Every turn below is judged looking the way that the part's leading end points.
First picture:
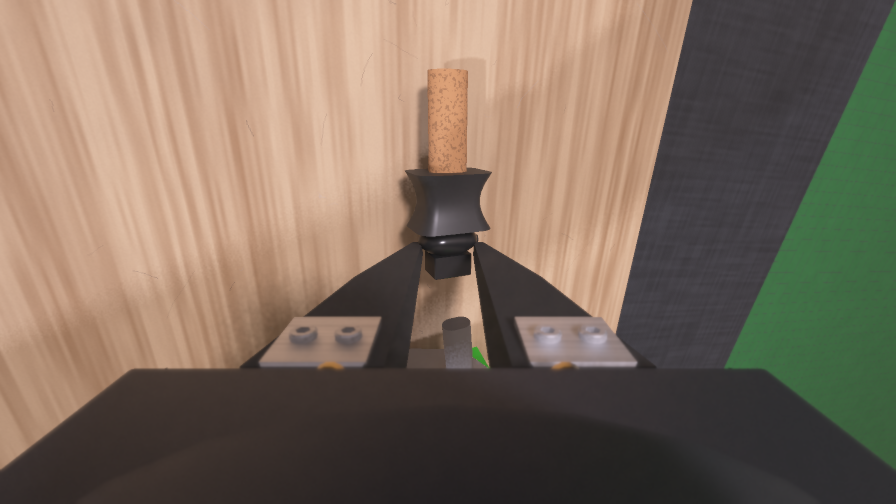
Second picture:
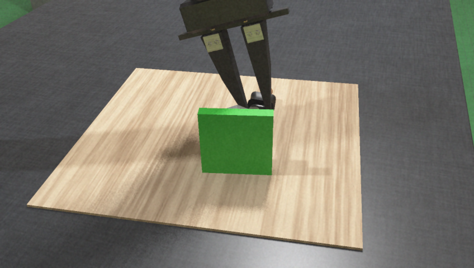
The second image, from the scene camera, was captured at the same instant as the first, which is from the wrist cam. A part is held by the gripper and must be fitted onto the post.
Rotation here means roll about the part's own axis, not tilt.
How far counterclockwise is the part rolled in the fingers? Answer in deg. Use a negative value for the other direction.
22.0
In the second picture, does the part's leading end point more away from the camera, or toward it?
toward
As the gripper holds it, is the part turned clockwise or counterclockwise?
counterclockwise
